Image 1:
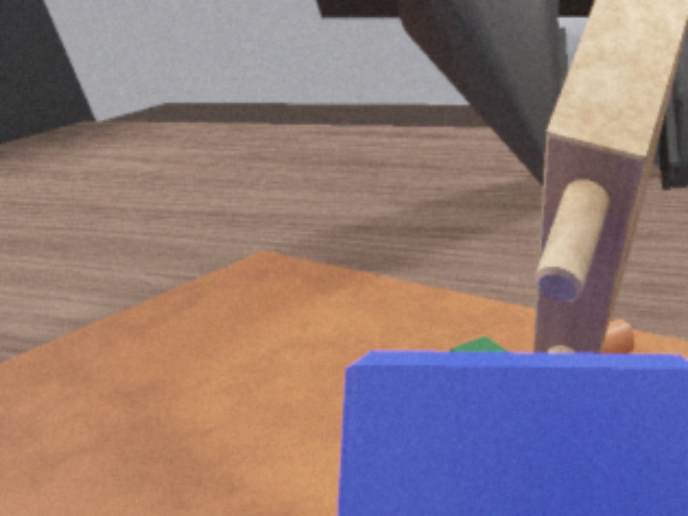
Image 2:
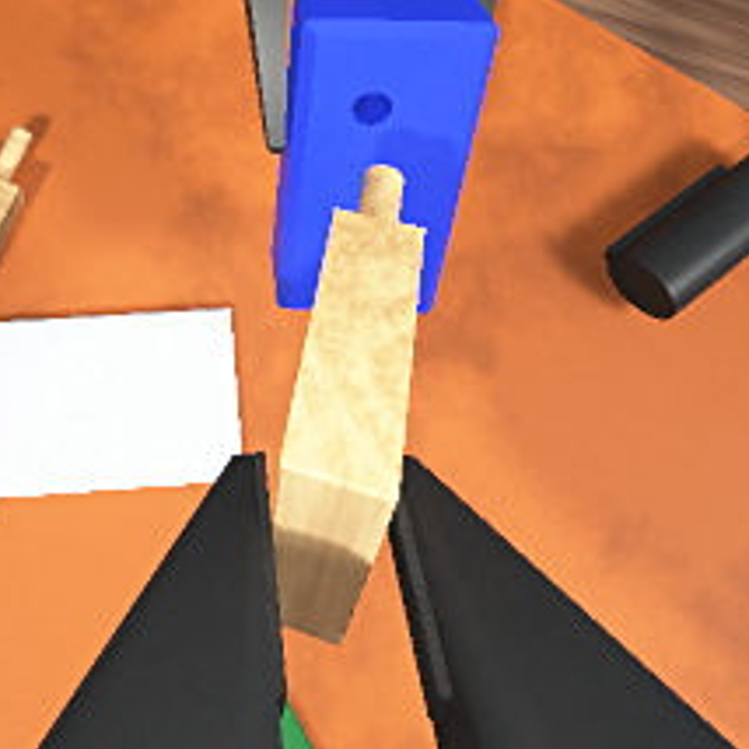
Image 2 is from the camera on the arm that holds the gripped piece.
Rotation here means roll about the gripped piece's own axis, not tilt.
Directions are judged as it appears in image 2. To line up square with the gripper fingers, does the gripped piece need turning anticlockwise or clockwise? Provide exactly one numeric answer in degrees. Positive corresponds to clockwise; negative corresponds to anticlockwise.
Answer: +2
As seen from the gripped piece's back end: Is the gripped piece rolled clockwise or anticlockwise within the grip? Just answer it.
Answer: Anticlockwise
